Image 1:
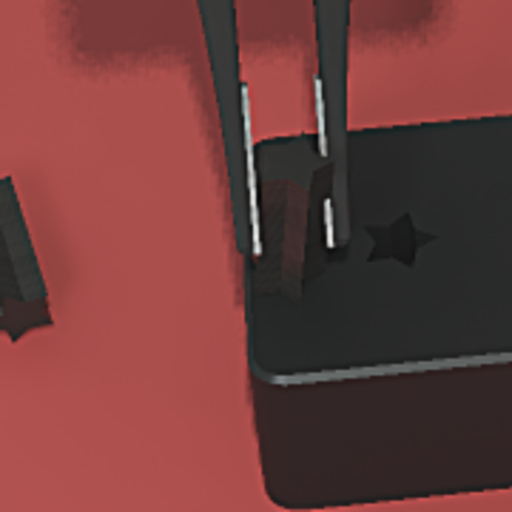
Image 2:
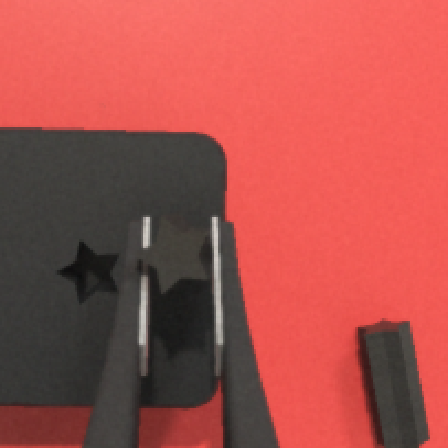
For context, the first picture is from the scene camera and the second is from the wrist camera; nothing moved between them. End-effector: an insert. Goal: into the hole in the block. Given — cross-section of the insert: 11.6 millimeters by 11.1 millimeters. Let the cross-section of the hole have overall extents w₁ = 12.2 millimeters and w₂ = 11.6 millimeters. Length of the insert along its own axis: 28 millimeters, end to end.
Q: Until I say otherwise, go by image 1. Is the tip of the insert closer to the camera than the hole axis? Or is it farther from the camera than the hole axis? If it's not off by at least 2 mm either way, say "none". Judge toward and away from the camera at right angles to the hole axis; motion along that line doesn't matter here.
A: Closer
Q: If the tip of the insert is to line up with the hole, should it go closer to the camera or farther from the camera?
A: Farther
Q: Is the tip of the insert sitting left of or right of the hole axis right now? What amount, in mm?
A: 17.8 mm left
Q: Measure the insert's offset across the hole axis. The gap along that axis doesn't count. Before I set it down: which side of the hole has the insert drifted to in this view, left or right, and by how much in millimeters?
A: Left, 17.8 millimeters
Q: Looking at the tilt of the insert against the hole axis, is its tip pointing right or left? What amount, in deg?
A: 6.9° left
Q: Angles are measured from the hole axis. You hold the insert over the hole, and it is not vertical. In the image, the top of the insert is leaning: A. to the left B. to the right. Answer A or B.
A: B
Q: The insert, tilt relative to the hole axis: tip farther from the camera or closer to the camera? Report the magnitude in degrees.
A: 4.4° farther
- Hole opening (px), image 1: [397, 241]
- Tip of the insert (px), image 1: [285, 274]
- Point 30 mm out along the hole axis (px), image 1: [385, 109]
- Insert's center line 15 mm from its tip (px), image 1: [289, 214]
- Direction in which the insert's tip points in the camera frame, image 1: [-0.15, 0.70, 0.70]
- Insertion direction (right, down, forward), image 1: [-0.02, 0.75, 0.66]
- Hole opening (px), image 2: [91, 272]
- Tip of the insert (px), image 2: [189, 245]
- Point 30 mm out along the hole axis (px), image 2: [74, 305]
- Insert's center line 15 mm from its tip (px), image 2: [182, 250]
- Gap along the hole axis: 0.9 mm
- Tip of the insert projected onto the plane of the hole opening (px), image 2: [189, 245]
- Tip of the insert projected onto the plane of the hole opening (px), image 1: [285, 278]
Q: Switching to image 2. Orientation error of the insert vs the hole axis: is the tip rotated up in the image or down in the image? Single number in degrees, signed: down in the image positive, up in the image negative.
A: 4.4
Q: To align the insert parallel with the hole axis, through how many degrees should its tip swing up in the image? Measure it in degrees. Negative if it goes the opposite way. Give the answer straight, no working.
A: 4.4
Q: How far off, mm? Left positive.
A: -17.8 mm
